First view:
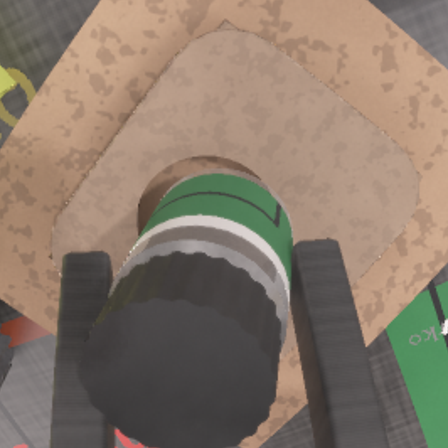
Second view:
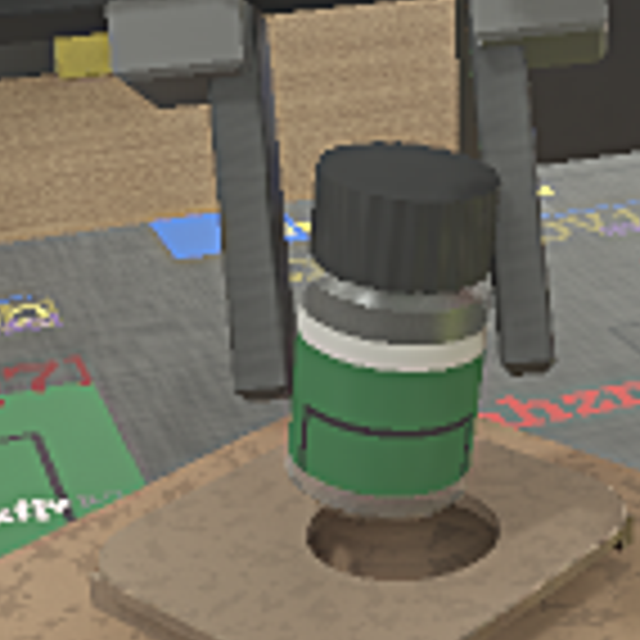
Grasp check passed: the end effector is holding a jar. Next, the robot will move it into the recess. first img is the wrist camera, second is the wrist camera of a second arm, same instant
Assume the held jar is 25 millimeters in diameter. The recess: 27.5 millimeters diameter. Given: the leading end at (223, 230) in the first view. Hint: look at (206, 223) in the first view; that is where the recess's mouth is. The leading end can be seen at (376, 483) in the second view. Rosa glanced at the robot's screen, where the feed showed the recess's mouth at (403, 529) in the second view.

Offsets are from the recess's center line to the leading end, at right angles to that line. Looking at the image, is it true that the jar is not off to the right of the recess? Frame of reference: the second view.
Yes
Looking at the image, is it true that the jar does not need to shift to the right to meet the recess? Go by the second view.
No
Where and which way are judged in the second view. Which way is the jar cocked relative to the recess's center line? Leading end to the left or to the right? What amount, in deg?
Left, 7°
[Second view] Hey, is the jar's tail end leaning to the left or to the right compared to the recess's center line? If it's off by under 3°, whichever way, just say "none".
Right
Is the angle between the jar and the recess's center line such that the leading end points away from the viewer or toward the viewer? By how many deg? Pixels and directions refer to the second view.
Away, 1°
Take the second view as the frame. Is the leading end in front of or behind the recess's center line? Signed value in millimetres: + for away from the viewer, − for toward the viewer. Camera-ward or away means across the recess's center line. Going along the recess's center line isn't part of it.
-2.0
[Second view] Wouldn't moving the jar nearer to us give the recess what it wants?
No
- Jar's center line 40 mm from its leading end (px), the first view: (183, 359)
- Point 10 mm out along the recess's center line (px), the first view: (205, 245)
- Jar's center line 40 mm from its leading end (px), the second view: (405, 208)
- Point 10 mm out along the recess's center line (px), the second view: (400, 466)
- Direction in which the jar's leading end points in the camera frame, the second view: [-0.11, 0.91, 0.40]
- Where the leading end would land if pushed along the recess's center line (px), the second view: (378, 538)
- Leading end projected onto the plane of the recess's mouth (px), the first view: (223, 212)
